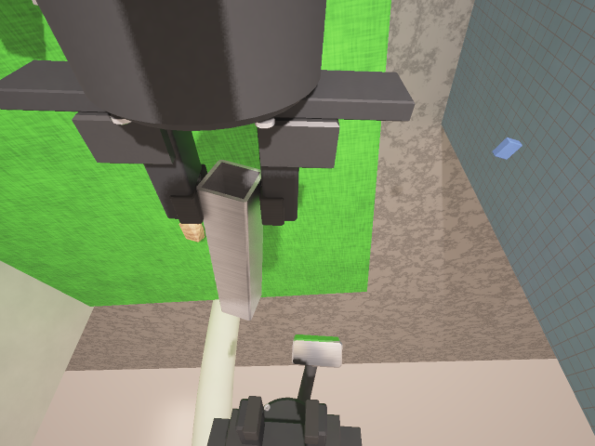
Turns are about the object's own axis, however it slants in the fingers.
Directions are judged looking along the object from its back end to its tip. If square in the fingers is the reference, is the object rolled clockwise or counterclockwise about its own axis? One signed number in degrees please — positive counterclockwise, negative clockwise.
-15.7
